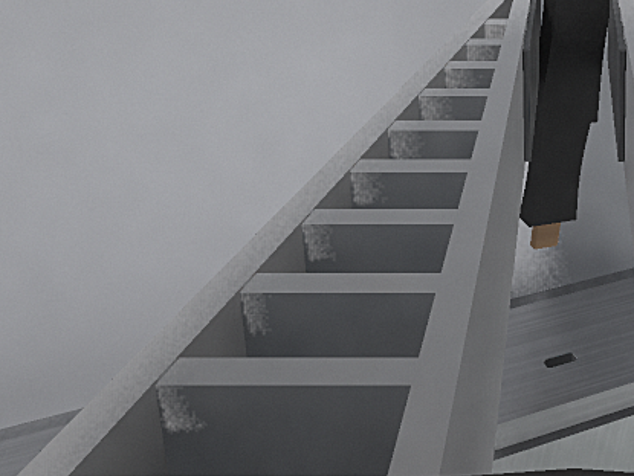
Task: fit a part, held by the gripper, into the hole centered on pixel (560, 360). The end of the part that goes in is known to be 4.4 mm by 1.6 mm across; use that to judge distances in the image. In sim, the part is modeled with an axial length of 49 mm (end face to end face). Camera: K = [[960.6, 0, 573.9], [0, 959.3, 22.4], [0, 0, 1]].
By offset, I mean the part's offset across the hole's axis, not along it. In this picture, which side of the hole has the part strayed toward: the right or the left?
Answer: It has strayed toward the left.
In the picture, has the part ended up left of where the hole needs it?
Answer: Yes
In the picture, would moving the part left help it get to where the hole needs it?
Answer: No
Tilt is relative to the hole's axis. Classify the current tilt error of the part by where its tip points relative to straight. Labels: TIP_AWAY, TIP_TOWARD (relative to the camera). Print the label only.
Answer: TIP_TOWARD
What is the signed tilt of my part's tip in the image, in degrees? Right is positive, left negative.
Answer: -8°
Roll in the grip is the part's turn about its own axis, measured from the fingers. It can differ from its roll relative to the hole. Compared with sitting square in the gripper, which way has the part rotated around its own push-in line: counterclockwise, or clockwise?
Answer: It has rotated counterclockwise, by 32 degrees.
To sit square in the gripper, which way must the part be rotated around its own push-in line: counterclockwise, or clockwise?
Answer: It must be rotated clockwise, by 32 degrees.
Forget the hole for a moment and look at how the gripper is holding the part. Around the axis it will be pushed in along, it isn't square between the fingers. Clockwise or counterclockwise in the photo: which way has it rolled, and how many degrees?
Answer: counterclockwise, 32 degrees
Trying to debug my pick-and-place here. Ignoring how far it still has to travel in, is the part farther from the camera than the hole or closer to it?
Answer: Farther
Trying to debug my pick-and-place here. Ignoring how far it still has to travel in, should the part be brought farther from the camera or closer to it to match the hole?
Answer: Closer
